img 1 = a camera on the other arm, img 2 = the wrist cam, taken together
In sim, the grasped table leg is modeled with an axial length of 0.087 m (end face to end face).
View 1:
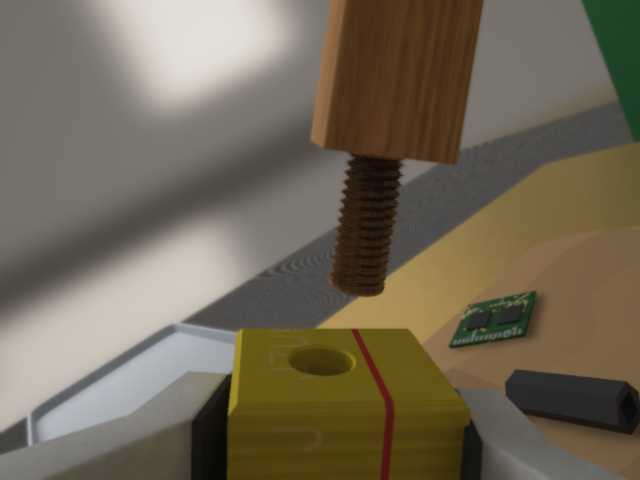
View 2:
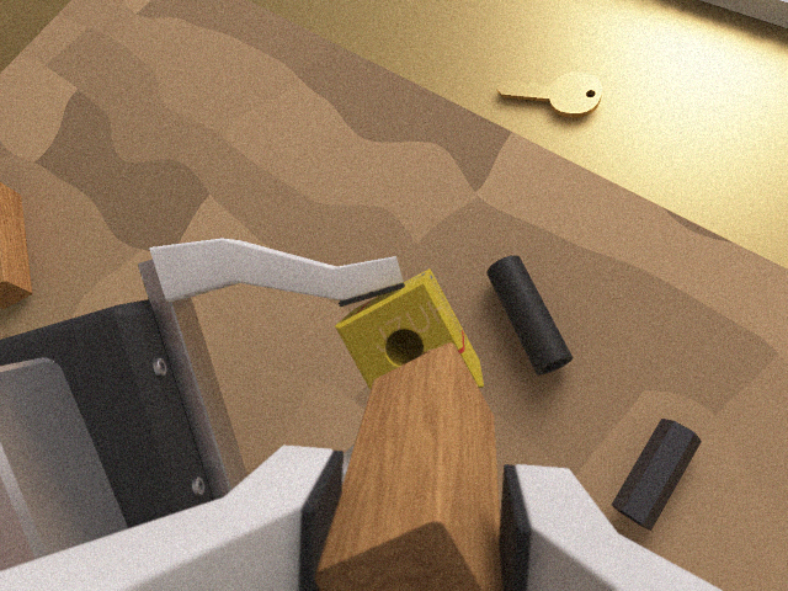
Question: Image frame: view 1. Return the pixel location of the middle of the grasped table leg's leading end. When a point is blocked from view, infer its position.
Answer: (356, 287)
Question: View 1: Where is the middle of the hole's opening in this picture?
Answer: (321, 359)
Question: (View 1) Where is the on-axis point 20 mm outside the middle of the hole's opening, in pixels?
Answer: (327, 239)
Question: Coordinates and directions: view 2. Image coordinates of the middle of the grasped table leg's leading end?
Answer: (436, 366)
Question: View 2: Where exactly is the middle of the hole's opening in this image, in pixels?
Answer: (404, 348)
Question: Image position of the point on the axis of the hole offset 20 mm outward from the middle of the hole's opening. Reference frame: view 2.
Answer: (397, 365)
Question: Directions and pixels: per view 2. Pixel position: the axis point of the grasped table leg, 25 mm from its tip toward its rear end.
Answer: (432, 403)
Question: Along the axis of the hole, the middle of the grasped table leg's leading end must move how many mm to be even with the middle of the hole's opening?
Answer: 10.2 mm
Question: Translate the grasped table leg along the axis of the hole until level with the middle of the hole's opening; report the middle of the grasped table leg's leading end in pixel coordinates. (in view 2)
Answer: (438, 357)
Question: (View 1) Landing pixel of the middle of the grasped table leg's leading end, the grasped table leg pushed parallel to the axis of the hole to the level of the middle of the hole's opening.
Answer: (352, 341)
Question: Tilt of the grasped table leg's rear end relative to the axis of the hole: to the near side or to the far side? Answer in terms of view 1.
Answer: Near side
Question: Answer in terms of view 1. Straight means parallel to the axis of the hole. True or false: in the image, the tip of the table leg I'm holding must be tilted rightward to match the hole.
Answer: True
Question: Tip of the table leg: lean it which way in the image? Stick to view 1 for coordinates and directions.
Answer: Right
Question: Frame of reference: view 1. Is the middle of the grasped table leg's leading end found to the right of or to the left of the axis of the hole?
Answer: Right
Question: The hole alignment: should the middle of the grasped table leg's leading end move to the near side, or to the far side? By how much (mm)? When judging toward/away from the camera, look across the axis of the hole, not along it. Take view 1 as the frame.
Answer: 8.0 mm to the near side
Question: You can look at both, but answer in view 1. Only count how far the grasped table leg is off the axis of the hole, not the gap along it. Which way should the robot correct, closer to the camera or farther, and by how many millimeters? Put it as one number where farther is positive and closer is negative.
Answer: -8.0 mm
